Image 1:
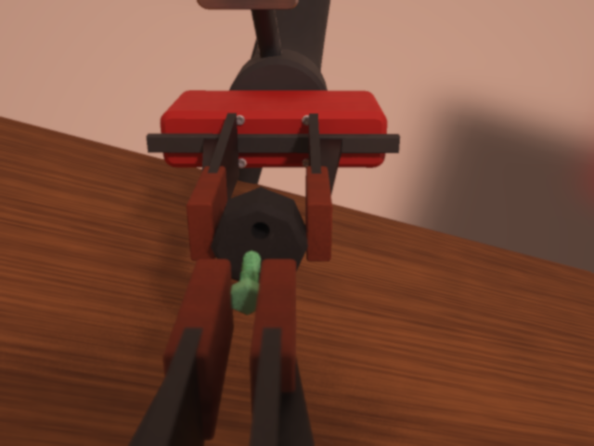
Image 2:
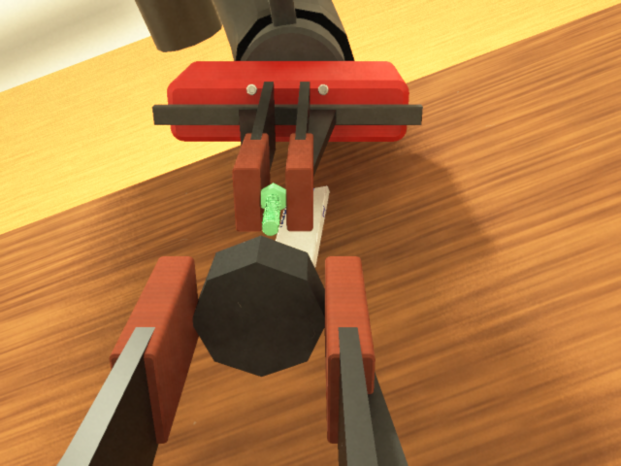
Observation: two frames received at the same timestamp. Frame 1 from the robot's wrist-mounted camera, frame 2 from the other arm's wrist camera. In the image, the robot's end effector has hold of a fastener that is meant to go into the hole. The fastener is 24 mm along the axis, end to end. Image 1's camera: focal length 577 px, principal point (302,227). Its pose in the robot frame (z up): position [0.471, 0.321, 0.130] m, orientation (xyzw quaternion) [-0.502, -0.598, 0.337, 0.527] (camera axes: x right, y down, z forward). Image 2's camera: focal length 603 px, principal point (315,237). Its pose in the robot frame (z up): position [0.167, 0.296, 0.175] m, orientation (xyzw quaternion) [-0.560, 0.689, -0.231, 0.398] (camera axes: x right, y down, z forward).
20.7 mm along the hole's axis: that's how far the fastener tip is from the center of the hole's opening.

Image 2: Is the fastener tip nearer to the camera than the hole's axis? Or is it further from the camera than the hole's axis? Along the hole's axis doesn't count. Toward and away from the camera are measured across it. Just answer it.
nearer

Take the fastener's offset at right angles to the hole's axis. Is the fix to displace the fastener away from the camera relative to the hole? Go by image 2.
Yes

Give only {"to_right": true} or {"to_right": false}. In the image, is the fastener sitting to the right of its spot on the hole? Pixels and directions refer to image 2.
{"to_right": true}

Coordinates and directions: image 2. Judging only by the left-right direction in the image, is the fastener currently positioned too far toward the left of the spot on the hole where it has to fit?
No

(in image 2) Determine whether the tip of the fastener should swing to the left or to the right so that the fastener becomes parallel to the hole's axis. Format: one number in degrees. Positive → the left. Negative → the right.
1

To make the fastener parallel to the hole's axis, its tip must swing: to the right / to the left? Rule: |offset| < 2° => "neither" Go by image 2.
neither
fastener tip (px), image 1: (251,258)
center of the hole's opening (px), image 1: (260,230)
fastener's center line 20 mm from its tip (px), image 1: (247,293)
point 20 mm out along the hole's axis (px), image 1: (256,259)
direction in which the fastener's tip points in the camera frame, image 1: [-0.02, -0.40, 0.92]
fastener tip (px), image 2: (270,228)
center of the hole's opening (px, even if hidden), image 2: (260,264)
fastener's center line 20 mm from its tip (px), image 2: (273,200)
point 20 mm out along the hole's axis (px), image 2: (266,231)
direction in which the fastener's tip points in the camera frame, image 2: [0.02, 0.45, -0.89]
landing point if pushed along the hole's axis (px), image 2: (264,262)
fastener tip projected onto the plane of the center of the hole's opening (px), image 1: (256,229)

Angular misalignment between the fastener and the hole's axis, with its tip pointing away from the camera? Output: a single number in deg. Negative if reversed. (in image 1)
1
